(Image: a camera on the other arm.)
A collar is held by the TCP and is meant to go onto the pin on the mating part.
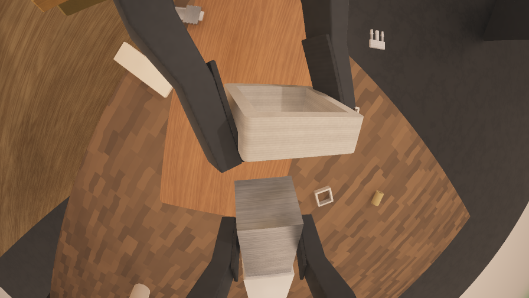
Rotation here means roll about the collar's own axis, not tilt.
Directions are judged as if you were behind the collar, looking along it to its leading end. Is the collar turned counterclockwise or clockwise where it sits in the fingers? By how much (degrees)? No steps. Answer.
Clockwise, 16 degrees

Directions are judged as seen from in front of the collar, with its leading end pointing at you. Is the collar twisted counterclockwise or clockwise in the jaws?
Counterclockwise

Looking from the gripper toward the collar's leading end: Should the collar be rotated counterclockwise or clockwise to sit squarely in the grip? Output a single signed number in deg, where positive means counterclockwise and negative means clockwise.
16

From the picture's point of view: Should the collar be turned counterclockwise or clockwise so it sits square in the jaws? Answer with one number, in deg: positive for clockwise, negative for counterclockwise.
-16
